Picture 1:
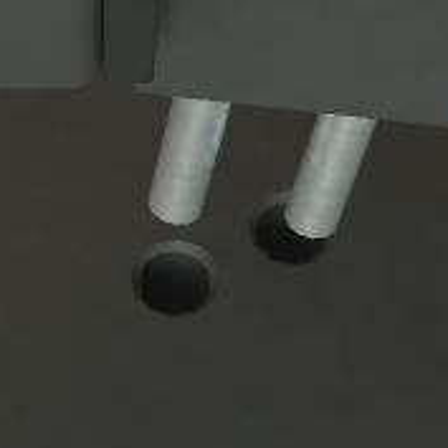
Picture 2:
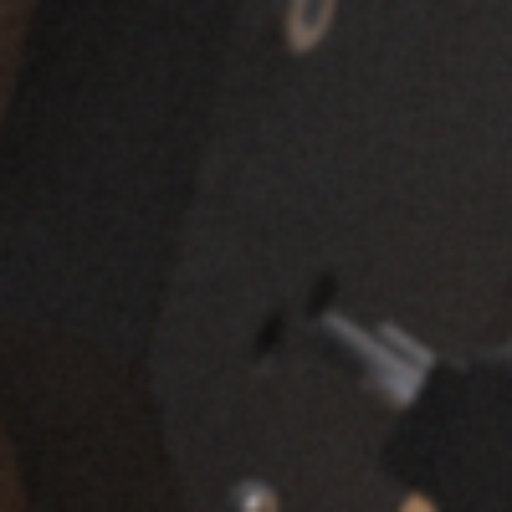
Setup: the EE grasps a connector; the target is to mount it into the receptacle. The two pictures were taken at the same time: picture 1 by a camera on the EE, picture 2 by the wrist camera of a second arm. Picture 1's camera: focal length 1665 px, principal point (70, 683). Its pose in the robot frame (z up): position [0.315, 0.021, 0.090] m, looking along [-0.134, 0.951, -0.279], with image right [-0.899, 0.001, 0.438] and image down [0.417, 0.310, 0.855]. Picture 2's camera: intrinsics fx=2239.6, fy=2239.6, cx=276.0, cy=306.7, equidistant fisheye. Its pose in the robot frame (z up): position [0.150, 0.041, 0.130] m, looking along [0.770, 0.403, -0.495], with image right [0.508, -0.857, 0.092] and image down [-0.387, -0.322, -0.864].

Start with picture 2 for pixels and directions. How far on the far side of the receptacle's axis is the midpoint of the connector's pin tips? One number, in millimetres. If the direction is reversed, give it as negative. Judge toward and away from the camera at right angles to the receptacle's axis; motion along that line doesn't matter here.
-0.1

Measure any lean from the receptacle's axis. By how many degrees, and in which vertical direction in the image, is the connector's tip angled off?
13° up

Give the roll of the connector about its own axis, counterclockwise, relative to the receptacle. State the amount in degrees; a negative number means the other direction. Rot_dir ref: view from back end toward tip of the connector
-26

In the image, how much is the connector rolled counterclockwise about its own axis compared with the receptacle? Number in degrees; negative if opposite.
-26

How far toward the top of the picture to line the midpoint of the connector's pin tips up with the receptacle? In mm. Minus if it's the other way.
-0.3

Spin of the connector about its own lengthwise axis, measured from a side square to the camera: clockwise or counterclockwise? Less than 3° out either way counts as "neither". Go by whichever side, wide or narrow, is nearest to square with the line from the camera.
counterclockwise

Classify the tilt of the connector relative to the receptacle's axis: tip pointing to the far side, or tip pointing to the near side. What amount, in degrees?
7° to the far side

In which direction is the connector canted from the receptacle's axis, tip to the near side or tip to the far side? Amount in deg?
7° to the far side
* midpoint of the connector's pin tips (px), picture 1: (243, 211)
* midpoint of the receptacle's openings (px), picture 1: (234, 253)
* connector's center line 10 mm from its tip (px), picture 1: (287, 69)
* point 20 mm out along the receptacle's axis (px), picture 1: (271, 25)
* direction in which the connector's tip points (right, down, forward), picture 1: [-0.14, 0.50, 0.85]
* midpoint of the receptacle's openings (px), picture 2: (296, 320)
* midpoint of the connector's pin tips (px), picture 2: (351, 337)
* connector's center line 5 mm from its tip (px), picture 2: (400, 372)
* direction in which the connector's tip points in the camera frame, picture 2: [-0.70, -0.51, 0.50]
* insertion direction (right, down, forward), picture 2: [-0.86, -0.32, 0.40]
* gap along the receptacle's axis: 4.8 mm
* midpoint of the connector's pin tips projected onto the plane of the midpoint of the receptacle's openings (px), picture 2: (297, 316)
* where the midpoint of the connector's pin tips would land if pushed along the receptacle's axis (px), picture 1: (235, 257)

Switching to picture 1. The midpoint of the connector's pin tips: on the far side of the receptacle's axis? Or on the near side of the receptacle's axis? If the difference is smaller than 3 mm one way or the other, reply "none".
none
